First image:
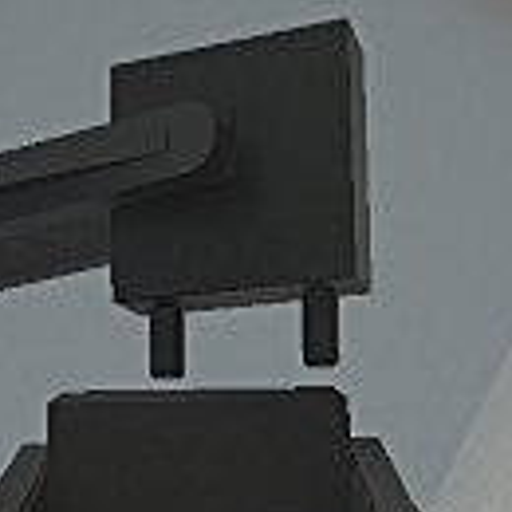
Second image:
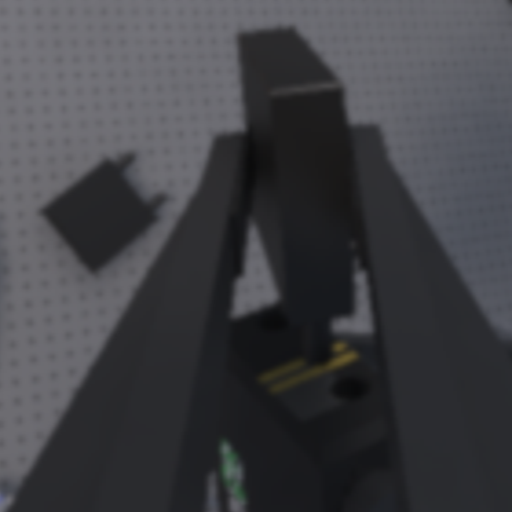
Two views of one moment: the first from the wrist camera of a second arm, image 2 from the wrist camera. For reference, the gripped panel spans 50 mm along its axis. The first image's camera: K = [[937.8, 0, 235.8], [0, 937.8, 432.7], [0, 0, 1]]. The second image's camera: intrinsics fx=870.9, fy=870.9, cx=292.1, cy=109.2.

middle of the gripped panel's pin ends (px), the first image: [242, 372]
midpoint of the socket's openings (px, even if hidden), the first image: [212, 394]
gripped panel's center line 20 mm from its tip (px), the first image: [239, 243]
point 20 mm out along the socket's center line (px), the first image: [210, 266]
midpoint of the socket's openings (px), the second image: [309, 350]
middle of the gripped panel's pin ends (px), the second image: [303, 321]
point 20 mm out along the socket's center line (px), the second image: [301, 249]
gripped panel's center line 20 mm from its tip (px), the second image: [296, 221]
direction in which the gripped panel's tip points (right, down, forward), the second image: [0.07, 0.94, 0.32]
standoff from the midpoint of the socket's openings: 2.9 mm
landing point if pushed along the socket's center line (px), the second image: [304, 335]
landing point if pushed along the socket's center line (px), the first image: [242, 392]
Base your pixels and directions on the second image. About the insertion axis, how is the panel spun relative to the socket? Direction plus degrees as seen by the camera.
CW 20°
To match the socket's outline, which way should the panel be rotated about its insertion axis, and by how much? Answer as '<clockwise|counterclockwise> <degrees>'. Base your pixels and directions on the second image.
counterclockwise 20
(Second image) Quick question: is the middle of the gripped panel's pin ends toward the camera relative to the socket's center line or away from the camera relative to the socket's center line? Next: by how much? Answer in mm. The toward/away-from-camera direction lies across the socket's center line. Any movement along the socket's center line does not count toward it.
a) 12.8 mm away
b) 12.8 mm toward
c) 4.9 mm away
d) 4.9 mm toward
c
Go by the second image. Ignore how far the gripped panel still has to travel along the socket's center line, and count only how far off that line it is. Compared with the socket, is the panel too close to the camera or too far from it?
Too far
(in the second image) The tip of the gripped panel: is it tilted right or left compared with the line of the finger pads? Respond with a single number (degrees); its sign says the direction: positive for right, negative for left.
0
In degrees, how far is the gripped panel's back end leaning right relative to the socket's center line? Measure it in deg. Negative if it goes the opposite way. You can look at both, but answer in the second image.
0
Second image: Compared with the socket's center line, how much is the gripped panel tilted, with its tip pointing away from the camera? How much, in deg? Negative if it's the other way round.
0
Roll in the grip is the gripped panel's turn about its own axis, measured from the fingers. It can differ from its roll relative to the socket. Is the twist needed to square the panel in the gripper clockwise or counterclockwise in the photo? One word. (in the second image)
clockwise
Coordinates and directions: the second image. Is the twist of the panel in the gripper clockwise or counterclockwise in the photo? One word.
counterclockwise
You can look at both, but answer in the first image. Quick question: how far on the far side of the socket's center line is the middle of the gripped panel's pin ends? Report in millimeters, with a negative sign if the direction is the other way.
-1.9
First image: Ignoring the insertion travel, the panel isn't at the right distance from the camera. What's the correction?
Move it farther from the camera.
